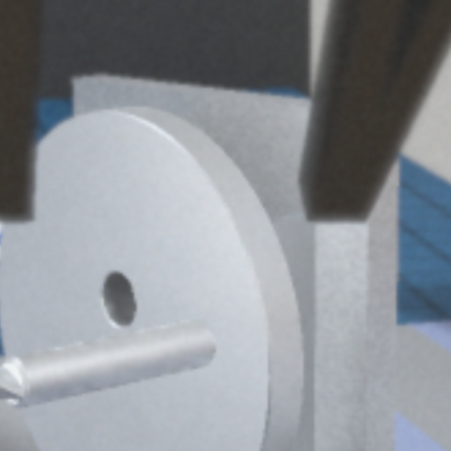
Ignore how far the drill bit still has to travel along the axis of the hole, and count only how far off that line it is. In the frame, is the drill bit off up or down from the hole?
down

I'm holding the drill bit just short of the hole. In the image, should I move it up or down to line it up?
up

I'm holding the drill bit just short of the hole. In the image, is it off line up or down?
down

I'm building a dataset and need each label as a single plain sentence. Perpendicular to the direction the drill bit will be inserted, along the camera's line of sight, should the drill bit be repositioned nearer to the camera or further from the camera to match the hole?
It should be repositioned further from the camera.
